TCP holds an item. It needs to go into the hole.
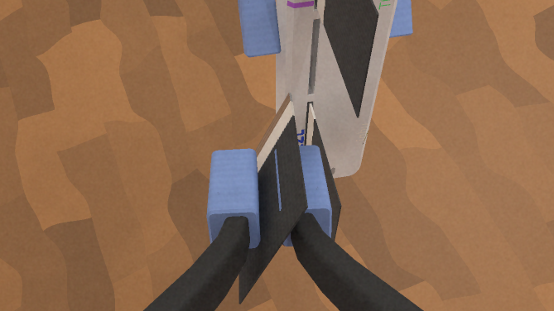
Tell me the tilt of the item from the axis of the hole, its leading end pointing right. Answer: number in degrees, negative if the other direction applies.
+3

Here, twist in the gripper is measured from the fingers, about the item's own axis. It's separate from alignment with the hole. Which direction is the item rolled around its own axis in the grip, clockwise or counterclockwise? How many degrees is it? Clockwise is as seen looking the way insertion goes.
Clockwise, 29°

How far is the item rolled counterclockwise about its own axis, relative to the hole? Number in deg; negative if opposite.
-29

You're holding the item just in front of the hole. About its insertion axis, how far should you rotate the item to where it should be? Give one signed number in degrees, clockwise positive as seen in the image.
-29°

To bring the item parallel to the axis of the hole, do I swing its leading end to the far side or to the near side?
Near side

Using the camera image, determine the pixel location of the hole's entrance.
(313, 60)

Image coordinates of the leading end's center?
(264, 137)

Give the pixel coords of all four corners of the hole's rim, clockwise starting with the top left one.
(313, 20), (320, 19), (314, 94), (308, 95)

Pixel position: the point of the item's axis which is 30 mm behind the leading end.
(269, 223)

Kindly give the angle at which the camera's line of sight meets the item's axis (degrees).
34°

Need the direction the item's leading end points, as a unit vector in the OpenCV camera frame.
[0.01, -0.54, 0.84]

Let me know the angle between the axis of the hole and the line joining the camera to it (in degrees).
47°

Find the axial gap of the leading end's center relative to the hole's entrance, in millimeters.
24.1 mm

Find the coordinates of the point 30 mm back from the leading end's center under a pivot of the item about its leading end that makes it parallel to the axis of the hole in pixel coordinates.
(288, 250)

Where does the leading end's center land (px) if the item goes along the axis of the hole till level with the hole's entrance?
(248, 67)
